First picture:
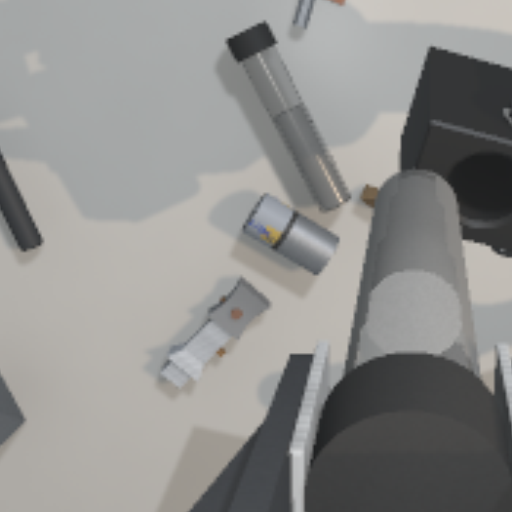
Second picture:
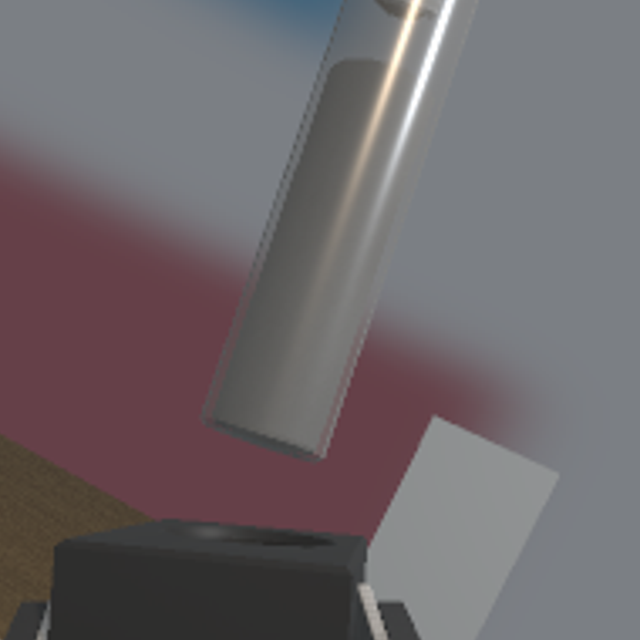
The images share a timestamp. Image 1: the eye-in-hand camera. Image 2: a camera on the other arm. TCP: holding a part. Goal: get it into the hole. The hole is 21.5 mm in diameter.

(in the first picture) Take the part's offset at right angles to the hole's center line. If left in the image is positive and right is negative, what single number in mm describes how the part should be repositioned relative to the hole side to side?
-18 mm
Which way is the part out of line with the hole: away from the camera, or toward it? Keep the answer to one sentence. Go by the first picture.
It is out of line toward the camera.
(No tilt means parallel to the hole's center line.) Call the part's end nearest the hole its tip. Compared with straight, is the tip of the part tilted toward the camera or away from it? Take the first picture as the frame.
The tip is tilted 15° away from the camera.
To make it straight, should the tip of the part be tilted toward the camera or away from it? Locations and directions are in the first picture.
The tip should be tilted 15° toward the camera.
